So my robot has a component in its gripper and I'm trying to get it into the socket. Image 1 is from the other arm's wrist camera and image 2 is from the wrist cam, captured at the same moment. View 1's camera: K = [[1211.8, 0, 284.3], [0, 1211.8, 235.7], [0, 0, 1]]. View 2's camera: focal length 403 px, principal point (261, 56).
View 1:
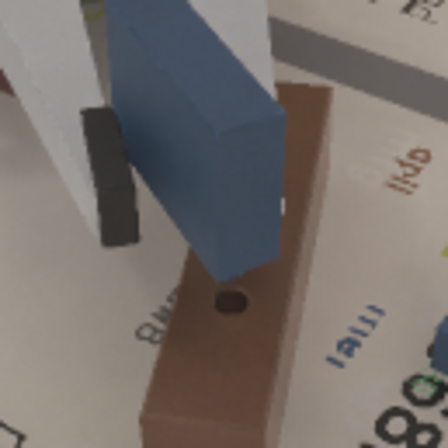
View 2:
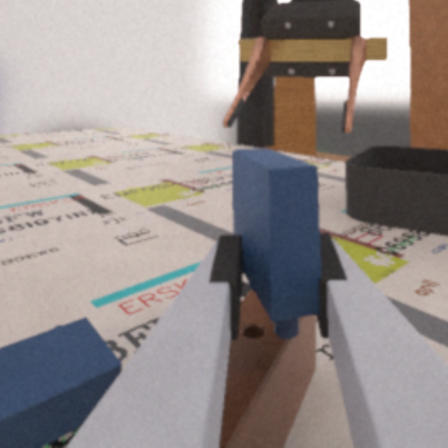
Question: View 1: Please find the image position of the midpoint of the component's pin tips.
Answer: (193, 225)
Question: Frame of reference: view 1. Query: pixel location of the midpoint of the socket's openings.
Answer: (243, 252)
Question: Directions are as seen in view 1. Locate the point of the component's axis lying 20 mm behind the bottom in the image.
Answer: (192, 146)
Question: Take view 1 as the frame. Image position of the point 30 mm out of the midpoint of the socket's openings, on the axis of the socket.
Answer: (240, 134)
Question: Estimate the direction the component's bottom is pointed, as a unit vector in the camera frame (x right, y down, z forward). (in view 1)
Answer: [-0.04, 0.70, 0.72]
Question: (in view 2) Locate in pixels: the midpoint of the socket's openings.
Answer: (234, 357)
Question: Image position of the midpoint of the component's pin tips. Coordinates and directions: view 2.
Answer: (271, 308)
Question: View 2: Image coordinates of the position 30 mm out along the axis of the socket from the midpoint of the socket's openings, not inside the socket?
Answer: (235, 242)
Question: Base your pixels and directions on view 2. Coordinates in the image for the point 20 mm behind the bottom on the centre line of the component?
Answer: (269, 232)
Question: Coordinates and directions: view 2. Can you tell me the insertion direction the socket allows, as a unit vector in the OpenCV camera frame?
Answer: [-0.01, 1.00, -0.07]
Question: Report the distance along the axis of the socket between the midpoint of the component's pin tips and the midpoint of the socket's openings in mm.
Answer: 12 mm
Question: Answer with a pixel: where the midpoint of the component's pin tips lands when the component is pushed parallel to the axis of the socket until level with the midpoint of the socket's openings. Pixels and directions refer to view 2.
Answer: (270, 352)
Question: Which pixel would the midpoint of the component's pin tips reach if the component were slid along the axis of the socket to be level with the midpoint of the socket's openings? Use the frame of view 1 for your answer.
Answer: (196, 269)
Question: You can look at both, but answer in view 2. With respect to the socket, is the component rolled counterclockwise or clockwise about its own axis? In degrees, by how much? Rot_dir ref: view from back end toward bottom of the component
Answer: 39° counterclockwise
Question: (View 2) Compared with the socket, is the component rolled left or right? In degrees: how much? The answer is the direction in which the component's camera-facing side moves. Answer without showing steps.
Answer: 39° right
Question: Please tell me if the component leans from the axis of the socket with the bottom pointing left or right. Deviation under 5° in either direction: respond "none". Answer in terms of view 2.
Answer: none
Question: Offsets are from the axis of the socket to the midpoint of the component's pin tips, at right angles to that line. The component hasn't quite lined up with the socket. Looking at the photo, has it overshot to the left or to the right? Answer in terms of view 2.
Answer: It has overshot to the right.
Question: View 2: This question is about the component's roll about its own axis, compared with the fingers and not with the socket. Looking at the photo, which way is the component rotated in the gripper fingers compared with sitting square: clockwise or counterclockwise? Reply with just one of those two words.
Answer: counterclockwise
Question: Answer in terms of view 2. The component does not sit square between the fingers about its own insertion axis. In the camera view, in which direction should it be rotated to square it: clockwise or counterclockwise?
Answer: Clockwise
